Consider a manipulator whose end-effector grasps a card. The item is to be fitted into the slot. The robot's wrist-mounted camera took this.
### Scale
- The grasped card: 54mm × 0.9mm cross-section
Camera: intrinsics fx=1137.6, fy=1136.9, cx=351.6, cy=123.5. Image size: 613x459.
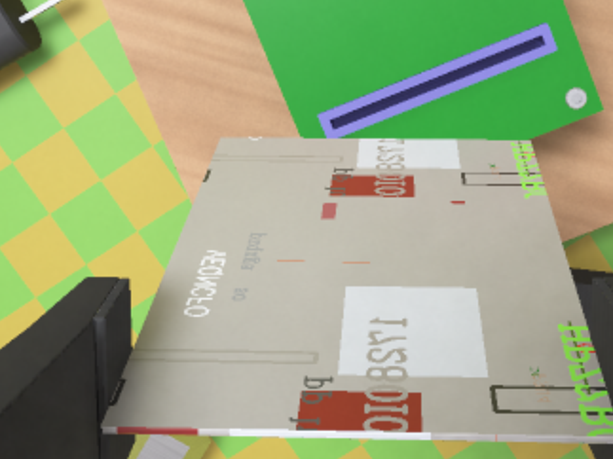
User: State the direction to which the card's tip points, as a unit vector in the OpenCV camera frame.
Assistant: [0.04, -0.34, 0.94]
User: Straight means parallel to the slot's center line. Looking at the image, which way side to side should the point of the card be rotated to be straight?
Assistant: Left
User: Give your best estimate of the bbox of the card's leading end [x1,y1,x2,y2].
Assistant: [228, 136, 522, 144]
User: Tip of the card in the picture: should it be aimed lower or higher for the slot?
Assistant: lower
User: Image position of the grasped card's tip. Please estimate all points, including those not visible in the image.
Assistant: (374, 140)
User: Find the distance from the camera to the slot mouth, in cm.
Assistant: 27.9 cm
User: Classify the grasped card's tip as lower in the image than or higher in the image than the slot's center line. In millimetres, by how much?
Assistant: higher, 0.5 mm
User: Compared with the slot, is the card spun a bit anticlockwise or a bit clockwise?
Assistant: clockwise
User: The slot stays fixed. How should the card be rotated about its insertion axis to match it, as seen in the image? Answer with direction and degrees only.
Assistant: counterclockwise 22 degrees
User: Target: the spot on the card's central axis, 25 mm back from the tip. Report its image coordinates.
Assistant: (371, 198)
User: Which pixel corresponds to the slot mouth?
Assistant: (436, 82)
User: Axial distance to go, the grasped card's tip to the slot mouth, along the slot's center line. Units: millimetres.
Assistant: Can't tell exactly from nearly end-on: probably 60 to 89 mm. A look from the side would settle it.
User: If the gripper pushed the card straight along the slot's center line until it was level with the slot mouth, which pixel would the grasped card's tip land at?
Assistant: (368, 80)
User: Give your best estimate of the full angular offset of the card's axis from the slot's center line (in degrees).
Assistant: 11 degrees
